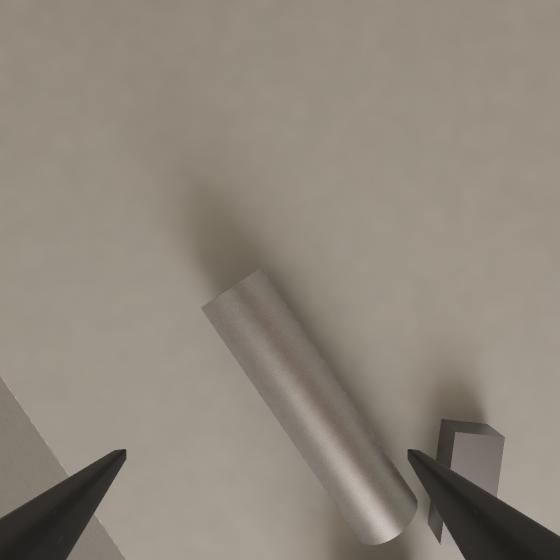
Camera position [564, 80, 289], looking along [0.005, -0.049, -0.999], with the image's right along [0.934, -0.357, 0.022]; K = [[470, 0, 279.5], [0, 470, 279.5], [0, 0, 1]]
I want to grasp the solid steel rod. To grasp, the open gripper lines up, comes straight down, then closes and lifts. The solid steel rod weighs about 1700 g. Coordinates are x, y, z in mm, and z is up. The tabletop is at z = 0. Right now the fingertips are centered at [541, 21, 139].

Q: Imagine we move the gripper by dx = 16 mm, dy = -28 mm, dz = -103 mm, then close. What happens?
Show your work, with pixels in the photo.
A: Open fingertips: [230, 412] and [397, 412]
Their height above the table: 37 mm
Way in: clear.
The fingers overlap it by 5 mm from their tips.
They meet a corner or a slope.
That's too steep for friction to hold.
Answer: It slips out of the fingers as they lift.

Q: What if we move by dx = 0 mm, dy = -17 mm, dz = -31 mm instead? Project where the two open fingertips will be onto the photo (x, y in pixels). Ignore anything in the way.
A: [167, 462] and [399, 462]

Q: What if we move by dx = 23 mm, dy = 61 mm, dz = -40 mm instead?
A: [153, 252] and [379, 254]
